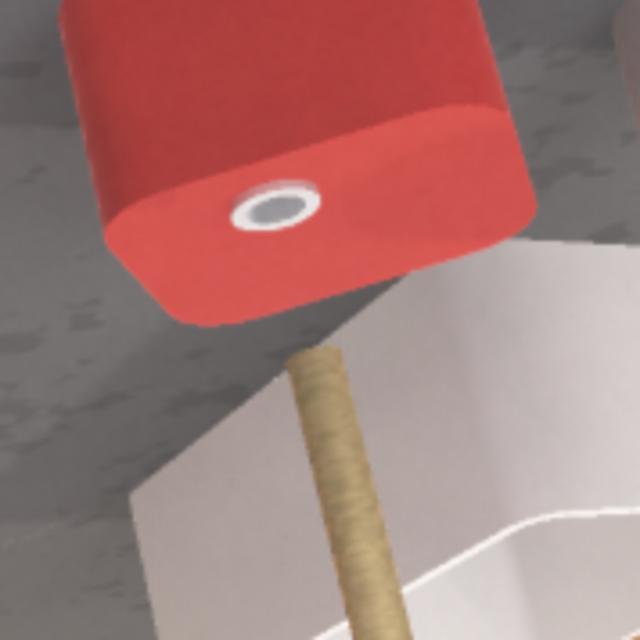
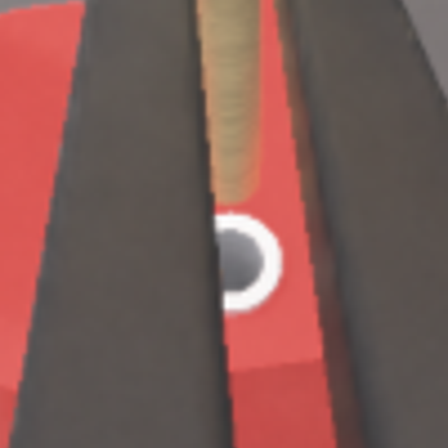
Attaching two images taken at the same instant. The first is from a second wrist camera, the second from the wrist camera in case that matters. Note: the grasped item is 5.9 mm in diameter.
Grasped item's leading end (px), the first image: [313, 357]
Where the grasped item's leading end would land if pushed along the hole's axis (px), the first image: [277, 208]
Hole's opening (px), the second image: [230, 261]
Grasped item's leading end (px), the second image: [228, 174]
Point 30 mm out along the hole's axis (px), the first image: [340, 471]
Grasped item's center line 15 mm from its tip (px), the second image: [227, 89]
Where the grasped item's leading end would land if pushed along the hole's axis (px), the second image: [228, 263]
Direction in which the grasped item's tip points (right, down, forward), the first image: [-0.23, -0.92, 0.31]
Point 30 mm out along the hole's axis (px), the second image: [228, 101]
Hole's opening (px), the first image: [276, 210]
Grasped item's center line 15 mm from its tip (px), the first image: [346, 492]
